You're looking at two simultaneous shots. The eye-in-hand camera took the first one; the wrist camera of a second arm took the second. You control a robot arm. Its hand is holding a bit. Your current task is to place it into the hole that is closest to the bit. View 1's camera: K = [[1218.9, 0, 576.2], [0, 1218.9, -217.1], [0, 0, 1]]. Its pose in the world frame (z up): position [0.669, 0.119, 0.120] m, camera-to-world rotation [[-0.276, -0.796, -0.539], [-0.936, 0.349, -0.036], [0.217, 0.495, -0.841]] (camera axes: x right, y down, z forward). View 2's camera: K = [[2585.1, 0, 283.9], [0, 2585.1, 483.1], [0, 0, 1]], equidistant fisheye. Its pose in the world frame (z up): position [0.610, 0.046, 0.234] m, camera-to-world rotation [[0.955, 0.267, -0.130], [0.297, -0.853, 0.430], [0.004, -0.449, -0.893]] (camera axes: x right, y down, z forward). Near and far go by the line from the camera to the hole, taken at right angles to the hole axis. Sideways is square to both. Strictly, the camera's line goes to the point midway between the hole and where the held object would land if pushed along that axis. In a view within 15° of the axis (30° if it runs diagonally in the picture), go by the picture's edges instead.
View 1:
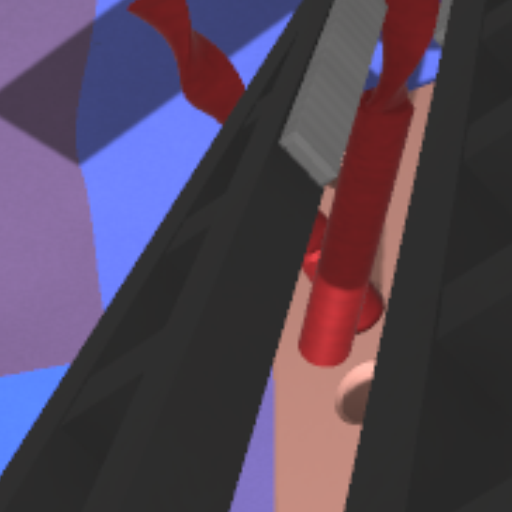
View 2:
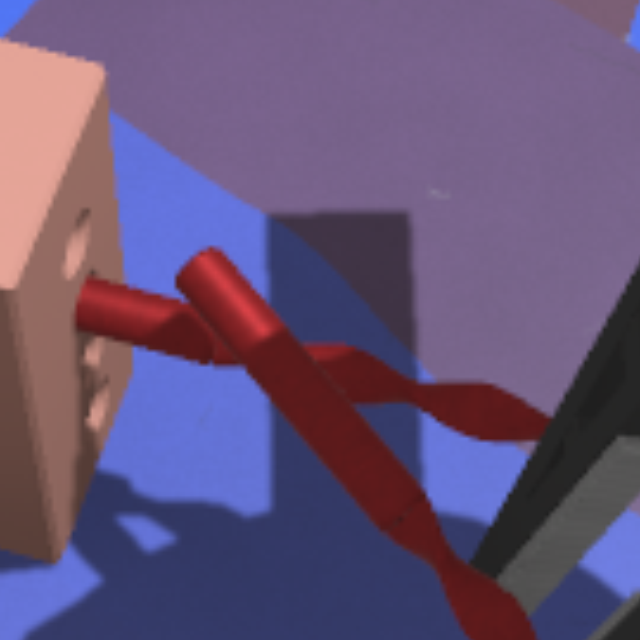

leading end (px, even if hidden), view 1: (323, 350)
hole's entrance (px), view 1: (365, 392)
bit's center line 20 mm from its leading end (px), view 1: (366, 183)
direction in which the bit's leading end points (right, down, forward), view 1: [-0.26, 0.91, 0.31]
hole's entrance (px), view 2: (77, 244)
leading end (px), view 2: (194, 263)
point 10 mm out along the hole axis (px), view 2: (184, 272)
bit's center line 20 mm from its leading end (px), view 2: (339, 435)
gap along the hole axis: 10.9 mm
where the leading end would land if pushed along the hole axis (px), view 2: (76, 232)
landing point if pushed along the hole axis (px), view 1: (365, 408)
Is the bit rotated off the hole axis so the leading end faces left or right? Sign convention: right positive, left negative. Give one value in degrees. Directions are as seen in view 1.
-34
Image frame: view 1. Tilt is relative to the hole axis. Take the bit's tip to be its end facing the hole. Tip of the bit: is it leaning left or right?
Left.
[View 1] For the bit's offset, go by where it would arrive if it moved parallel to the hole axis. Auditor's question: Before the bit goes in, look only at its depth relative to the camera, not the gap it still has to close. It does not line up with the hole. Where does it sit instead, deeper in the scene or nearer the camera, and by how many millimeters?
Nearer the camera, 1.5 mm
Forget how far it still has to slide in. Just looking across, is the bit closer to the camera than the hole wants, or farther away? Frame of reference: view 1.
closer
